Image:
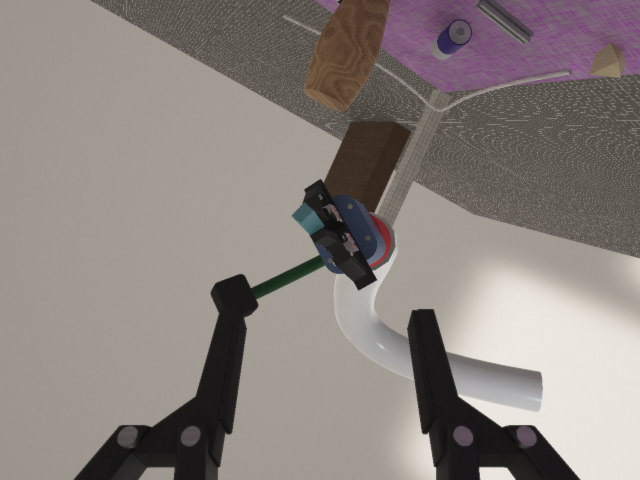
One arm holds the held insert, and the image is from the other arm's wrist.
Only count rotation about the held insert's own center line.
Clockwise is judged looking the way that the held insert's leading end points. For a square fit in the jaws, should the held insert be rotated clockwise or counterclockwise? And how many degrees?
19° counterclockwise
